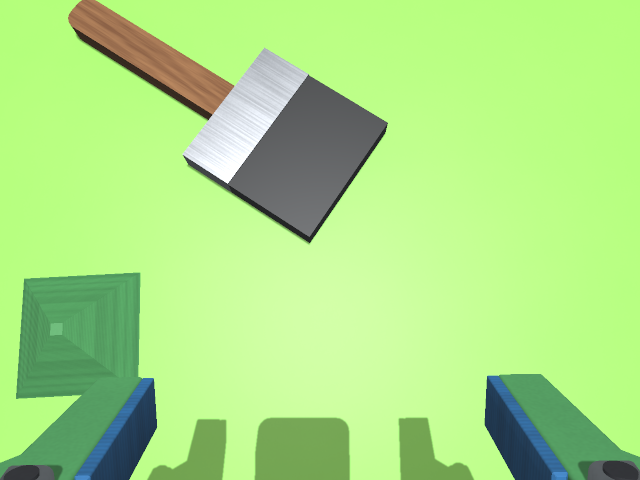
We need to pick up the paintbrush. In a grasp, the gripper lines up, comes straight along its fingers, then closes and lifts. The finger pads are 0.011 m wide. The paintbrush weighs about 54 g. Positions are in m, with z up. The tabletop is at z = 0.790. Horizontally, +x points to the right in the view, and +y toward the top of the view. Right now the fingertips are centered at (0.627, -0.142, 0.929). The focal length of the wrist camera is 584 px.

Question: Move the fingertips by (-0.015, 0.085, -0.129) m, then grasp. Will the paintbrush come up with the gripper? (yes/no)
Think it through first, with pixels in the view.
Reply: Open fingertips: (213, 202) and (363, 201)
Their height above the table: 0.010 m
Way in: clear.
The fingers overlap it by 0.004 m from their tips.
They meet a corner or a slope.
That's too steep for friction to hold.
Answer: no
